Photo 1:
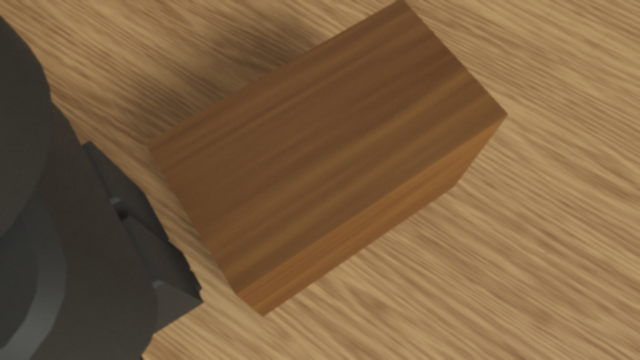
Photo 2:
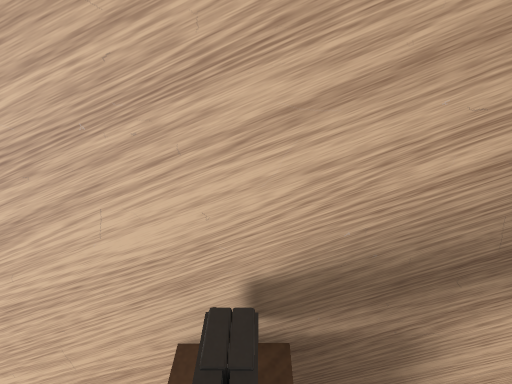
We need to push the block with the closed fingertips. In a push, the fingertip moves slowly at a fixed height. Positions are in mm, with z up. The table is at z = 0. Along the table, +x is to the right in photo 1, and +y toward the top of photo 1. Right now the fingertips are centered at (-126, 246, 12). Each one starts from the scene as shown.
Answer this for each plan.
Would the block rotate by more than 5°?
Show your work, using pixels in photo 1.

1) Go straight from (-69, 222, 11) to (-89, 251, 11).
Center of mass: (327, 169)
Path: (310, 352) to (260, 273)
Looking along the push, its line passes 41 mm left of the center of mass.
Pushing on the left turns it clockwise.
Answer: Yes.

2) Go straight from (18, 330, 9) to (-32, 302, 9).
Center of mass: (327, 169)
Path: (505, 100) to (397, 155)
The line of the push goes through the center of mass.
That leaves almost no lever to turn it.
Answer: No.

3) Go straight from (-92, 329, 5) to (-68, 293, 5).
Center of mass: (327, 169)
Path: (261, 105) to (314, 178)
The line of the push goes through the center of mass.
That leaves almost no lever to turn it.
Answer: No.

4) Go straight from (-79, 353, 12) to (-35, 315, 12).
Center of mass: (327, 169)
Path: (290, 52) to (389, 126)
Looking along the push, its line passes 40 mm left of the center of mass.
Pushing on the left turns it clockwise.
Answer: Yes.
